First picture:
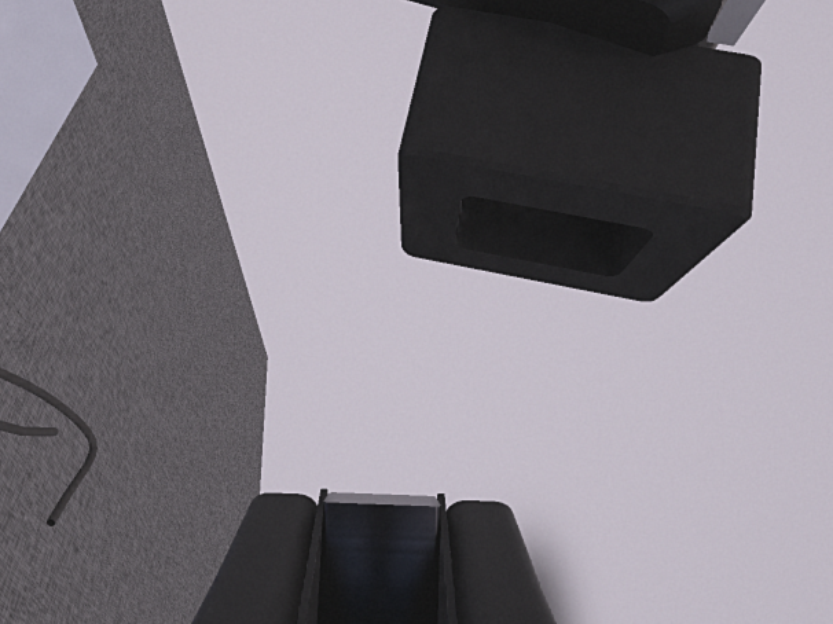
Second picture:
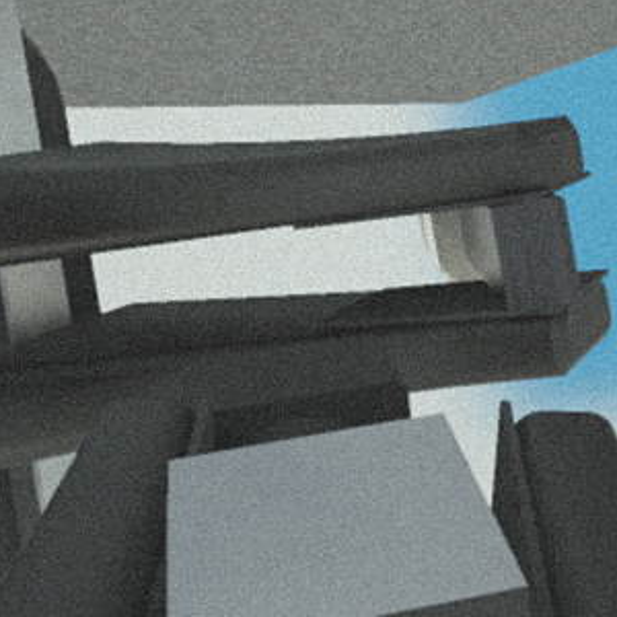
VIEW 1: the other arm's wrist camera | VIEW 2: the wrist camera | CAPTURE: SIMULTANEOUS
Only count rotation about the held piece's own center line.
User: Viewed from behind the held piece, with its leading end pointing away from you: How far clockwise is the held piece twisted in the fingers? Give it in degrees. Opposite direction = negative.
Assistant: -8

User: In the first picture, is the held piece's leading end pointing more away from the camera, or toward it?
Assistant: toward

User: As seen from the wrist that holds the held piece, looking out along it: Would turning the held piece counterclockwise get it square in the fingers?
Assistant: no

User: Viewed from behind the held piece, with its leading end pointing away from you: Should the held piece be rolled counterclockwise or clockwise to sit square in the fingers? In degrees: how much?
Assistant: 8° clockwise

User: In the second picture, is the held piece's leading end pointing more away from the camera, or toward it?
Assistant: away

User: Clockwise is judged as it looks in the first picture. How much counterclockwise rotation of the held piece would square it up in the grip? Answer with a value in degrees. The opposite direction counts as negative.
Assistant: 8
